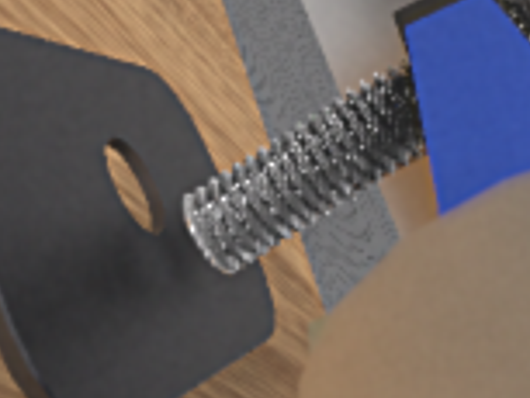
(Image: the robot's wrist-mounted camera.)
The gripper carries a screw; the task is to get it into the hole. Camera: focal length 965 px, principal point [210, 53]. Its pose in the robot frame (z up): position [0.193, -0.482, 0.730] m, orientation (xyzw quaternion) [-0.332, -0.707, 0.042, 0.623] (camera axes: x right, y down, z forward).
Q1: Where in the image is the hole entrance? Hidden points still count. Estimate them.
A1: [136, 184]
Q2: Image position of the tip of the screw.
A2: [207, 235]
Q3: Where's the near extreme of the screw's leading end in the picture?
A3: [196, 243]
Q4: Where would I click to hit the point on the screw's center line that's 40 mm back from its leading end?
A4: [405, 109]
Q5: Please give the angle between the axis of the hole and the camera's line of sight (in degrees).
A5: 70°
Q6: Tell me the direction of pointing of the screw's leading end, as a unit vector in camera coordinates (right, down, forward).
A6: [-0.81, 0.55, 0.20]
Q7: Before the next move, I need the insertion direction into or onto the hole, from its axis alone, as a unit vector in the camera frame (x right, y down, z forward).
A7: [-0.85, 0.47, 0.22]
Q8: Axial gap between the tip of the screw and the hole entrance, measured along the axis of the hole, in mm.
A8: 3 mm
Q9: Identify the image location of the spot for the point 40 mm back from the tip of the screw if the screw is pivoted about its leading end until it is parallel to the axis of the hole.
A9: [417, 129]
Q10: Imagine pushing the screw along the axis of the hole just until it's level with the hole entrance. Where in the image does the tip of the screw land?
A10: [190, 244]
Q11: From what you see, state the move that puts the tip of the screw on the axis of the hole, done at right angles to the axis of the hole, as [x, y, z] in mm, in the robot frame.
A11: [3.4, -16.6, 0.0]
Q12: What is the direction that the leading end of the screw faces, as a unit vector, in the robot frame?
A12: [0.06, 0.08, -1.00]
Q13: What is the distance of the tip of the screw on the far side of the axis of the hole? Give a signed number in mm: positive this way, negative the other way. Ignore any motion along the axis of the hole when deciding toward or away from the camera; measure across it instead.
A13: 11
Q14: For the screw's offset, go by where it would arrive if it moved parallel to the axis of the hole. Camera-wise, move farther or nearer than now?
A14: Nearer
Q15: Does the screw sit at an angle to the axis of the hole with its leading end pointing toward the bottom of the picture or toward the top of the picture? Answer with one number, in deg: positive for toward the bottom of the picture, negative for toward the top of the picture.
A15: 5
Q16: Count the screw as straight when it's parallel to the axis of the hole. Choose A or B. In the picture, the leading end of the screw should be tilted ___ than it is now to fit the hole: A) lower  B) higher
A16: B
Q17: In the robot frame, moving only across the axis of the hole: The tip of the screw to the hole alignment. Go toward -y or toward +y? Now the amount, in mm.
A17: -y, 17 mm
